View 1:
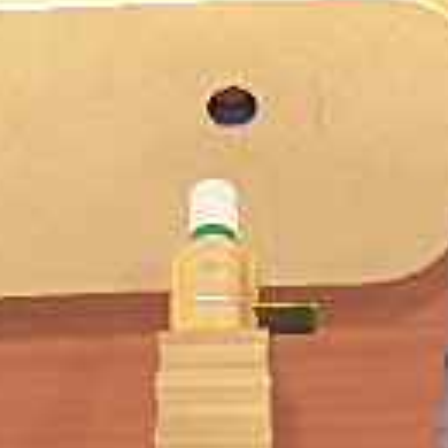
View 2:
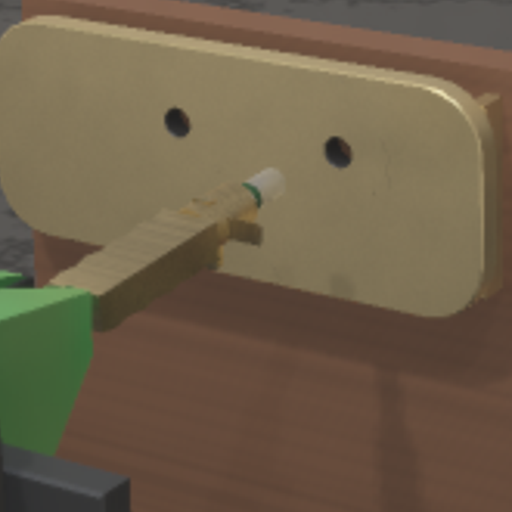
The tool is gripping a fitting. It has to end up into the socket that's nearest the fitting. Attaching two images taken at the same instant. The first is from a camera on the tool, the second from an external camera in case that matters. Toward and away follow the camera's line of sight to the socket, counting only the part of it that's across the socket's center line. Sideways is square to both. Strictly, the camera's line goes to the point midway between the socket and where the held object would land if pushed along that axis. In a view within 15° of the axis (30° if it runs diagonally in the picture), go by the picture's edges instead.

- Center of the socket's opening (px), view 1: (232, 107)
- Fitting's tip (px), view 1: (213, 196)
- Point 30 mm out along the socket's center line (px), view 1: (244, 280)
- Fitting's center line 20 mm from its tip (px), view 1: (213, 334)
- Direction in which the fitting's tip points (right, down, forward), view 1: [0.01, -0.77, 0.63]
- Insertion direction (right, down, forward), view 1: [-0.02, -0.73, 0.68]
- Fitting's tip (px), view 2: (274, 181)
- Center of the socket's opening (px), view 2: (337, 152)
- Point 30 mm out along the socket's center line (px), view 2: (237, 208)
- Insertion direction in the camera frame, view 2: [0.53, -0.21, 0.82]
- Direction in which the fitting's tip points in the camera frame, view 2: [0.55, -0.27, 0.79]
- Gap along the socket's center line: 15.4 mm
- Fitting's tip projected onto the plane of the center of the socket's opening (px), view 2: (324, 153)
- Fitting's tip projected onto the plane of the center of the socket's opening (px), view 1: (209, 113)

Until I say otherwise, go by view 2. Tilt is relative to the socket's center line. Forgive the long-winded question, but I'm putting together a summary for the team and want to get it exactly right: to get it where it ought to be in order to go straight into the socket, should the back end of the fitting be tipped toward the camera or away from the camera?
Toward

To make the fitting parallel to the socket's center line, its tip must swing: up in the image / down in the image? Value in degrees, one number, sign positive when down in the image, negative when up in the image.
+2

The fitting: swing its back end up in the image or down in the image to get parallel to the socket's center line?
Up

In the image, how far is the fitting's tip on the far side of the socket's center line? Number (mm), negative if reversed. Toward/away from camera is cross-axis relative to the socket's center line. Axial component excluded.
+2.5

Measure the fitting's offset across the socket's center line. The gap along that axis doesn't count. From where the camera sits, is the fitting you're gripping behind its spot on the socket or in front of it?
Behind

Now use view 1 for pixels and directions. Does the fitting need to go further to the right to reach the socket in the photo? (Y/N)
Y

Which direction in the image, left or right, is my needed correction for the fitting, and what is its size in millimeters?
Right, 2.6 mm

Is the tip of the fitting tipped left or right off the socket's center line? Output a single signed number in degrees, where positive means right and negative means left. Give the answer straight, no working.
+2

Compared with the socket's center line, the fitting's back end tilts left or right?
Left
